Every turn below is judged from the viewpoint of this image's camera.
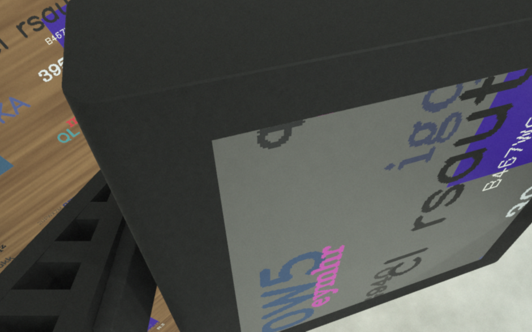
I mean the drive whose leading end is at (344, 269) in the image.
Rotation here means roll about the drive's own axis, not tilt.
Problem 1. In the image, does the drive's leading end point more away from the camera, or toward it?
away
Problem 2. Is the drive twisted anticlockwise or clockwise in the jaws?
anticlockwise
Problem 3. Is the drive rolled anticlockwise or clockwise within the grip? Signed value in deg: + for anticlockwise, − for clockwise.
19
